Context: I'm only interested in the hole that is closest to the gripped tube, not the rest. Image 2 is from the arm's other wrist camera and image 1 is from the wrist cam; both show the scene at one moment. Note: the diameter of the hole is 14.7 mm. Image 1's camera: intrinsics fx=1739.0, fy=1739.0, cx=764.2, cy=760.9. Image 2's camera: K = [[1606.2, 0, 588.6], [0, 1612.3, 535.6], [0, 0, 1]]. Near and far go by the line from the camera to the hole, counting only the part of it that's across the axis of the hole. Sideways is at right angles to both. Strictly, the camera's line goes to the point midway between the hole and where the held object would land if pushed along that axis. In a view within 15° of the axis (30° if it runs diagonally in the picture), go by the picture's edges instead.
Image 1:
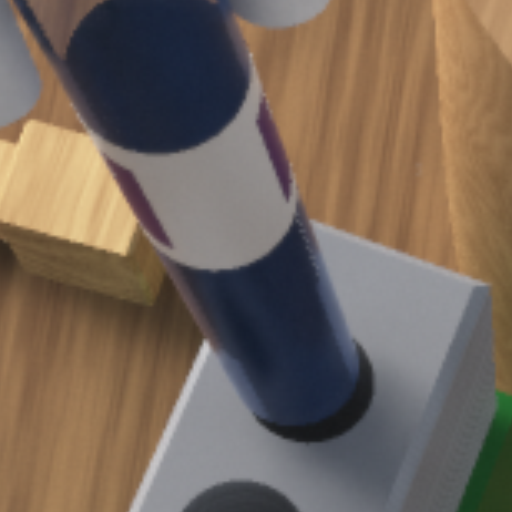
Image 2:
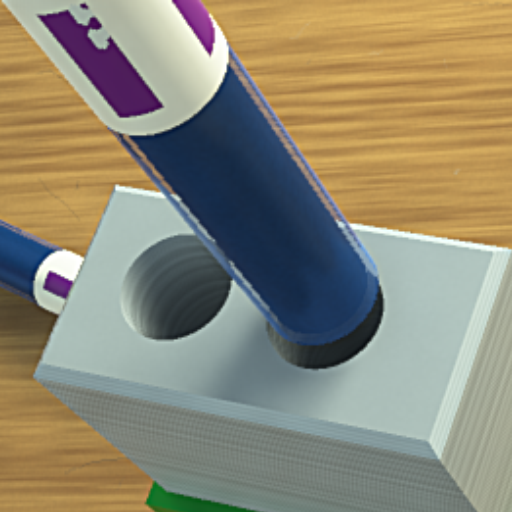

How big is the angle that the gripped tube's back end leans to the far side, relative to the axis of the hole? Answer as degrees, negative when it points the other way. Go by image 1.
-1
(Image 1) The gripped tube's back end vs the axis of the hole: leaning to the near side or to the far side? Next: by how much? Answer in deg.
1 degree to the near side
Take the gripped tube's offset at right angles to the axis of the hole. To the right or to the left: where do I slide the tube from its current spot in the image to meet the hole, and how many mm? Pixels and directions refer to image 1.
To the right, 0.9 mm
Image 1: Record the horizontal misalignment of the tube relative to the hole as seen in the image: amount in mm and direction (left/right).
0.9 mm left
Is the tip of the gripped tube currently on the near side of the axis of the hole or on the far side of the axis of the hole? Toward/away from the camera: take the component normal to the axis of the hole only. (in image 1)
far side
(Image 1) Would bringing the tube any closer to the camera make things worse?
No
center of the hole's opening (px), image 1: (308, 381)
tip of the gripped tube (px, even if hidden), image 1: (296, 369)
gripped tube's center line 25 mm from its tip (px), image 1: (251, 273)
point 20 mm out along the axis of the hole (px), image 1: (284, 303)
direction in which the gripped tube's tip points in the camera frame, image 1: [-0.09, 0.16, 0.98]
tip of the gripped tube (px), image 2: (325, 296)
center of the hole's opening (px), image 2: (324, 313)
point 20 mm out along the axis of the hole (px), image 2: (259, 224)
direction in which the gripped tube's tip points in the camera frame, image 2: [0.24, 0.38, 0.89]
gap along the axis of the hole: 1.8 mm
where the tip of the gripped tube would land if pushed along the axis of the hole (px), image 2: (330, 304)
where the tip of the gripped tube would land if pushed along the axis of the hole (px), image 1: (298, 375)
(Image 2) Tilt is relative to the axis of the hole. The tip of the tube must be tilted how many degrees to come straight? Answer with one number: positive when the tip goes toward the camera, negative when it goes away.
-3°
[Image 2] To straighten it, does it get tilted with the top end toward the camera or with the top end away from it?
Top toward
